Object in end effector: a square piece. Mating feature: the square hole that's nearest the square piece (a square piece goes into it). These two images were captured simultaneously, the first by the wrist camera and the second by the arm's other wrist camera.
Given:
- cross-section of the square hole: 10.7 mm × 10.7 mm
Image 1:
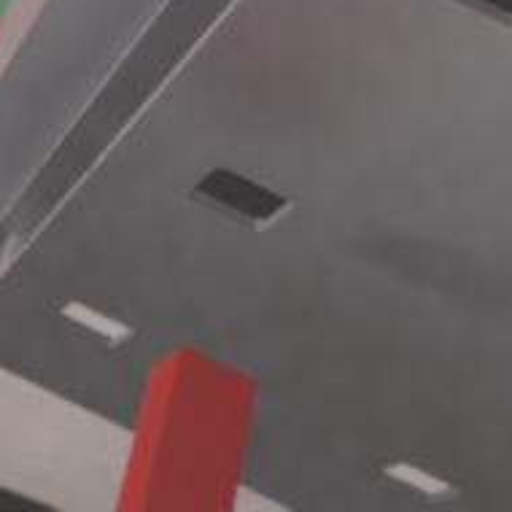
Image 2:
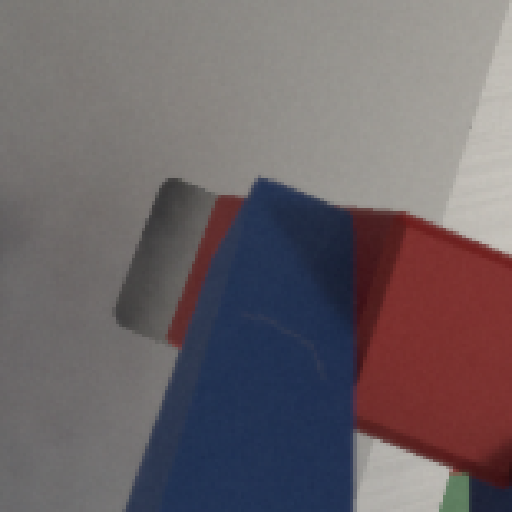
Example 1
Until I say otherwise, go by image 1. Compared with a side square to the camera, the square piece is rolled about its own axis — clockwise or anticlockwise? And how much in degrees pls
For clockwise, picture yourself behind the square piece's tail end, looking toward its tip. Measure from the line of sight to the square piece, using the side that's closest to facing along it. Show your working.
Across its tip, its midline runs from (171, 354) to (238, 386)
Square to the camera, that would run from (169, 358) to (241, 383)
So it's rolled about 18° clockwise
=> Clockwise, 18°

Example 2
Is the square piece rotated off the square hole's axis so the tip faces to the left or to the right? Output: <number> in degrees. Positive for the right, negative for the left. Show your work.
Tip at (205, 370)
10 mm back along its center line: (182, 471)
If it were straight, that would be at (181, 471)
The difference has a component of 0.2 px to the right
At about 9.94 px/mm, that's 0.2 / 9.94 = 0.0 mm
Its tail end leans asin(0.0 / 10) = 0° that way
=> 0
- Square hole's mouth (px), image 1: (239, 200)
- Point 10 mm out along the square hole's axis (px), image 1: (221, 280)
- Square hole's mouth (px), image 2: (202, 272)
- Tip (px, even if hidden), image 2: (255, 291)
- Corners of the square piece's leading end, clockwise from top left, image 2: (221, 203), (332, 249), (289, 380), (174, 334)
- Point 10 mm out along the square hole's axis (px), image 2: (230, 280)
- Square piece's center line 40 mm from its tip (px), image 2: (441, 344)
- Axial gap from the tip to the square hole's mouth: 20.0 mm
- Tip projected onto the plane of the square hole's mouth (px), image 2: (195, 274)
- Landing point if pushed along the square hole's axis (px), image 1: (244, 201)
